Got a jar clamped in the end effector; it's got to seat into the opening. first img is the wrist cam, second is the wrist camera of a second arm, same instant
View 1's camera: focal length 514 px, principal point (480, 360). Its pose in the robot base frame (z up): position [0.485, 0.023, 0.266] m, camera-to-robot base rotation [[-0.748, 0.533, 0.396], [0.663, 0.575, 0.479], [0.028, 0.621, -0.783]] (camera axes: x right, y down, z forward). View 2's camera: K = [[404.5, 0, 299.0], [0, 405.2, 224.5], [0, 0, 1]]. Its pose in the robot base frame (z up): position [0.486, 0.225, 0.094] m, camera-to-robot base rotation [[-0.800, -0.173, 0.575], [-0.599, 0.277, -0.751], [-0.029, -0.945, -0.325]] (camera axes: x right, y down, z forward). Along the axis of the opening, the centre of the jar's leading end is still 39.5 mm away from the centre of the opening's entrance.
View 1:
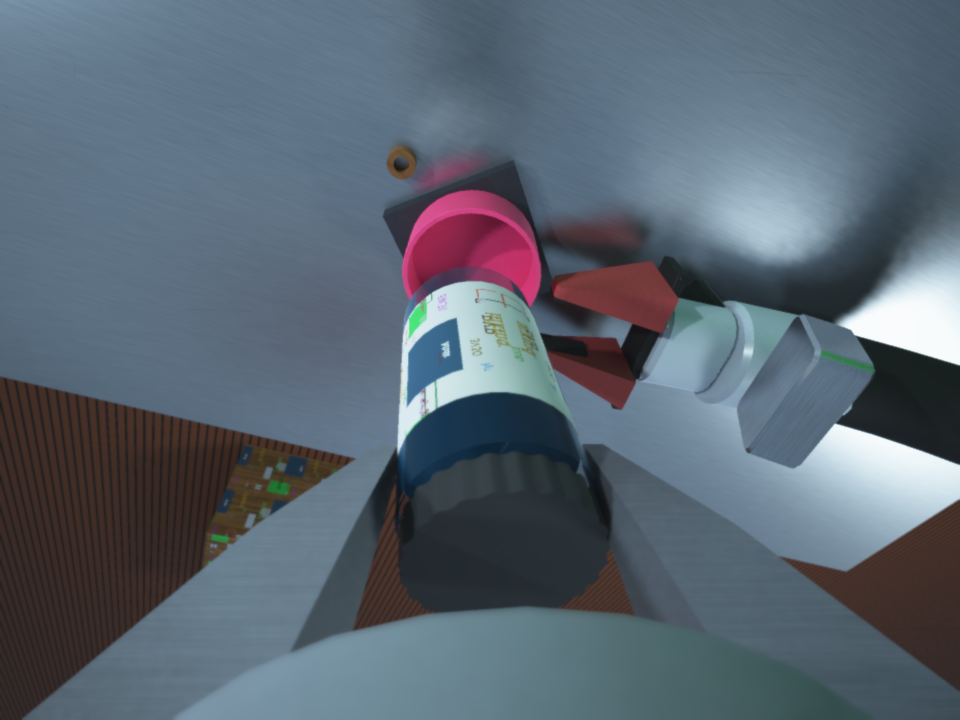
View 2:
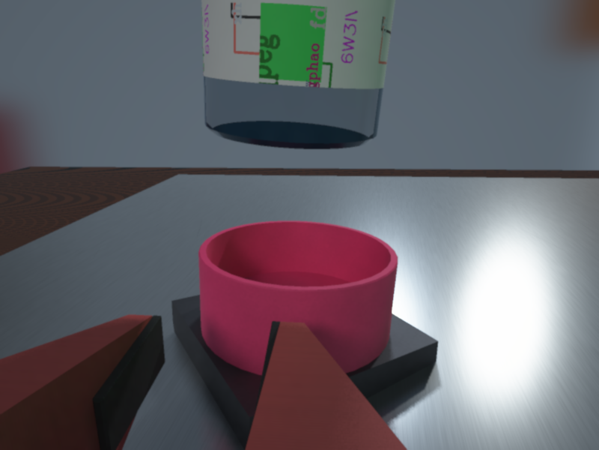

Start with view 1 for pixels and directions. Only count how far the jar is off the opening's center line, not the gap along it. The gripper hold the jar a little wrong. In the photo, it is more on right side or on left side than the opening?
Left side
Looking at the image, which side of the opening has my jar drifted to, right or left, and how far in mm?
Left, 1.2 mm
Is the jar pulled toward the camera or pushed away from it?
pushed
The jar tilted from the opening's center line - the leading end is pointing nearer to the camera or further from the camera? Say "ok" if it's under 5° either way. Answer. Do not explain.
ok
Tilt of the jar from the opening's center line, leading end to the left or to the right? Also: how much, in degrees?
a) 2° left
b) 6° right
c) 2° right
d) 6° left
d
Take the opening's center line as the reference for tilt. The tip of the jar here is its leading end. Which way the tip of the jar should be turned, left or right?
It should be turned to the right.
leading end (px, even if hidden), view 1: (467, 323)
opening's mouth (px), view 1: (471, 276)
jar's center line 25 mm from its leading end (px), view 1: (472, 354)
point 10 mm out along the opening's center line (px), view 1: (471, 285)
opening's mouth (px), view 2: (298, 247)
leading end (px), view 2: (291, 132)
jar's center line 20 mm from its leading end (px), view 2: (294, 67)
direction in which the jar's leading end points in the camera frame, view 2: [-0.06, 0.92, 0.37]
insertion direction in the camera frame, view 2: [-0.04, 0.96, 0.29]
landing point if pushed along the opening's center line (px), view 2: (287, 246)
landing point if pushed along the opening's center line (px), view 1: (469, 283)
